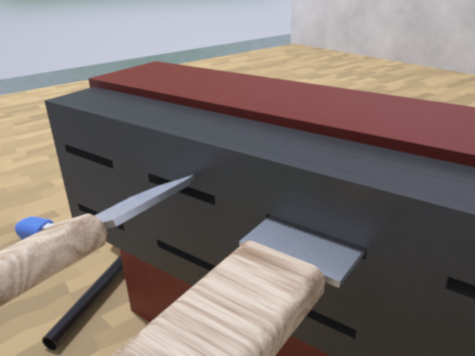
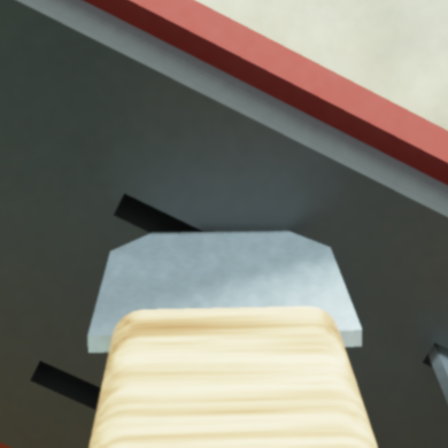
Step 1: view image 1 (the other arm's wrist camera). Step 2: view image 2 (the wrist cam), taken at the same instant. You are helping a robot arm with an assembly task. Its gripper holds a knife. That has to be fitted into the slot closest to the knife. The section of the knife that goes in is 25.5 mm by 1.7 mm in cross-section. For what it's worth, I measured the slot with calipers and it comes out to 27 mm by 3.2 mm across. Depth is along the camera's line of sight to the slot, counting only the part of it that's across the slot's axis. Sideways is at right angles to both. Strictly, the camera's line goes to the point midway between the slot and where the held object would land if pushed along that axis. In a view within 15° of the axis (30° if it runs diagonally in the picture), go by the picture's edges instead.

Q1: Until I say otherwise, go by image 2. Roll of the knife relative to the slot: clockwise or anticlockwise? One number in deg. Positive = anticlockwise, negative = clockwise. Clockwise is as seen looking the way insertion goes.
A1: 27
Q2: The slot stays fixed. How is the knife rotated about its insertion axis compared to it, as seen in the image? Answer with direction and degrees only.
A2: counterclockwise 27 degrees
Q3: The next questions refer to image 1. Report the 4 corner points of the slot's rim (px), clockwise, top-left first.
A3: [147, 172], [214, 195], [215, 205], [148, 181]
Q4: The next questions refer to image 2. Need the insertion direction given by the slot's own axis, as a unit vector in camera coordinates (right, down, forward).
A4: [-0.02, -0.27, 0.96]
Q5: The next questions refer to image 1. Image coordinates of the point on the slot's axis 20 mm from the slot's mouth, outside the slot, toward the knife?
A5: [128, 218]
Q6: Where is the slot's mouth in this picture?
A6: [179, 188]
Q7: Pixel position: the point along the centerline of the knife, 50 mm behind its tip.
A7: [14, 268]
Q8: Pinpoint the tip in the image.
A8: [176, 181]
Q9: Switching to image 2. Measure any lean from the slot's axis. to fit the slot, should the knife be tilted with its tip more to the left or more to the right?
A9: right
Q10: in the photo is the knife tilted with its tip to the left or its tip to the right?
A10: left
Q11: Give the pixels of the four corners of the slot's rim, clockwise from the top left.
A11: [124, 193], [318, 286], [306, 307], [113, 215]
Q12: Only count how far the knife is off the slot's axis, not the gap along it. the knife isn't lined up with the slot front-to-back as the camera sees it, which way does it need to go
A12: back, away from the camera
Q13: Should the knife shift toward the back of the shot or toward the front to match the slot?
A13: Toward the back
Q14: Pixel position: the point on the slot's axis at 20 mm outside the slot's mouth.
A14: [212, 316]
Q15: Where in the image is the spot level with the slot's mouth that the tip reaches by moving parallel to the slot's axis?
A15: [219, 233]
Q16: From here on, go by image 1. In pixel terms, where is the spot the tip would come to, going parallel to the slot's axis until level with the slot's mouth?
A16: [177, 181]
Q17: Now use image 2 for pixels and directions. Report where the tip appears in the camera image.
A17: [219, 234]
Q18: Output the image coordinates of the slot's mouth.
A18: [216, 251]
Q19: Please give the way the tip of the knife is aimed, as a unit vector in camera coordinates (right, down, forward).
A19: [-0.05, -0.25, 0.97]
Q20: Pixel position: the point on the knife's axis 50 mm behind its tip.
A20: [231, 437]
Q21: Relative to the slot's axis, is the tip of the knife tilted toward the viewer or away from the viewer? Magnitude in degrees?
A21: Away, 1°
